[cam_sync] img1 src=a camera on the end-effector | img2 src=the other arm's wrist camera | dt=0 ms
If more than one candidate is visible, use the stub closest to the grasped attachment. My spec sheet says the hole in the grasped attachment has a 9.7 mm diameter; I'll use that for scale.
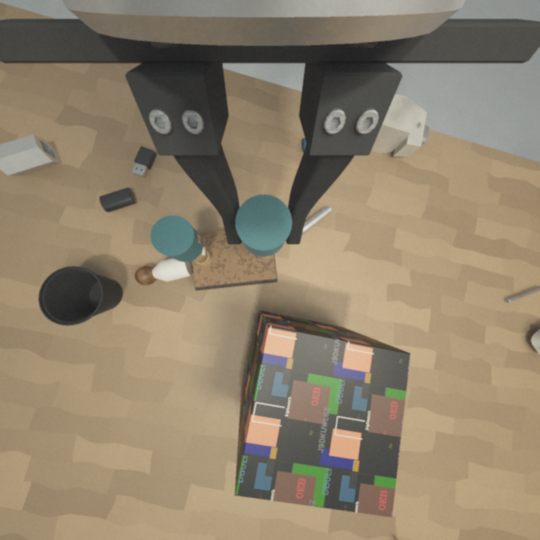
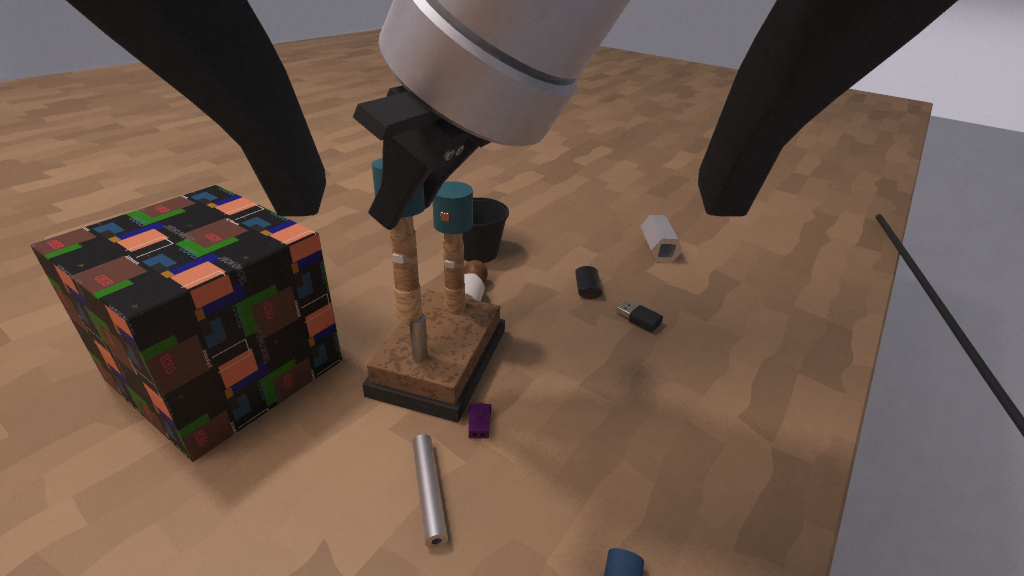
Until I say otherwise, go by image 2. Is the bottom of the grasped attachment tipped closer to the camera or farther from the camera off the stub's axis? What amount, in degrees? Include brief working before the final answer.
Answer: If it were straight, the grasped attachment would be seen about 53° from end-on
It's seen about 58° from end-on
Its top leans 58 - 53 = 5° farther from the camera, so its bottom points closer to the camera
=> closer, 5°
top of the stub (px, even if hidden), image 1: (261, 247)
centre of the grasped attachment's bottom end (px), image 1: (263, 251)
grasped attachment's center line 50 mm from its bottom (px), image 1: (263, 239)
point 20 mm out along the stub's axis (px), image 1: (262, 241)
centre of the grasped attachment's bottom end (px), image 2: (409, 315)
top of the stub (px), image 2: (417, 315)
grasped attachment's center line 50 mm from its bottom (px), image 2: (402, 230)
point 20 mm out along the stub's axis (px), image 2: (414, 285)
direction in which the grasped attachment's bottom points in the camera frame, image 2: [-0.03, 0.87, 0.48]
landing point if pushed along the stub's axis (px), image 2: (409, 316)
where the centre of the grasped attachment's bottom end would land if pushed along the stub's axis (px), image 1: (263, 251)
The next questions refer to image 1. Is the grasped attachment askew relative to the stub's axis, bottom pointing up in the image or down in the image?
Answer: up
